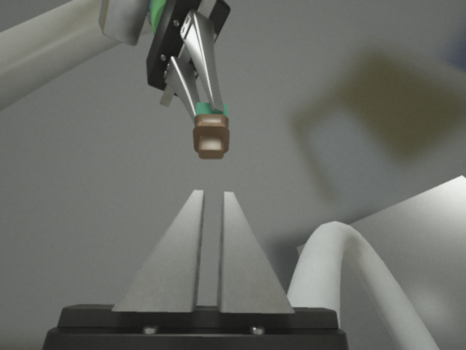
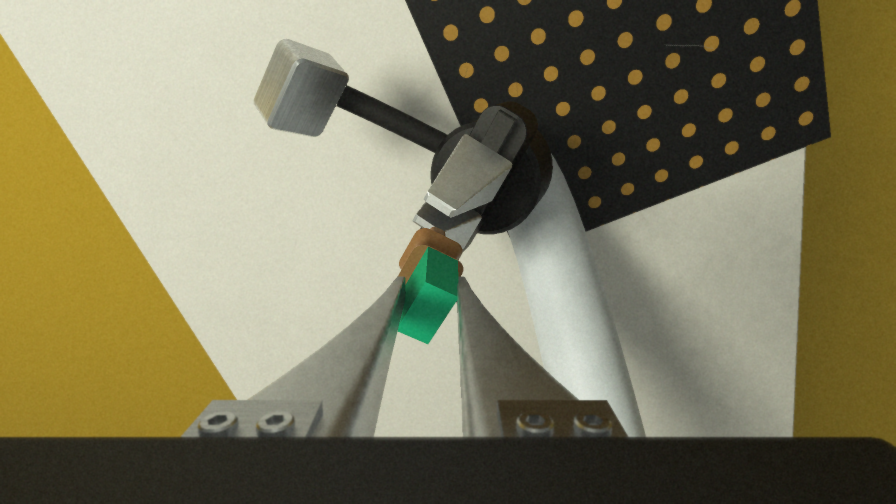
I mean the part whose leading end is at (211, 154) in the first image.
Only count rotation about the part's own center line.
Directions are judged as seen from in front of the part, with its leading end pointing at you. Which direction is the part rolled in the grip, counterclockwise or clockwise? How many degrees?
counterclockwise, 28°

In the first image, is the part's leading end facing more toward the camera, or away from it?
toward

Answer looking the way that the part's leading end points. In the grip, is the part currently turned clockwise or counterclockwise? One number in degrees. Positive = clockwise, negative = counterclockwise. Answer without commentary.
28

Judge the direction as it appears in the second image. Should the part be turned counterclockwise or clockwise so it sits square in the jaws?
counterclockwise

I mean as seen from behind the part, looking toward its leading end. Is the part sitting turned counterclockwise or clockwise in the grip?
clockwise
